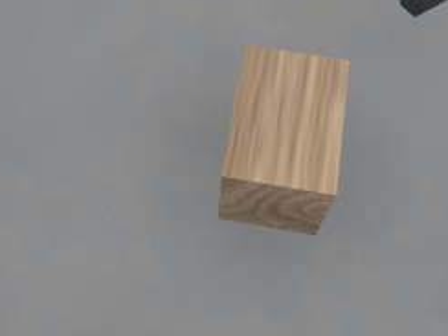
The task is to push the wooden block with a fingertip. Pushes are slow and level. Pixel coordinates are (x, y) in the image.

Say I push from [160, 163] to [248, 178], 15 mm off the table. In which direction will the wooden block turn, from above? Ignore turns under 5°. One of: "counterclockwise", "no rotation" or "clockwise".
counterclockwise
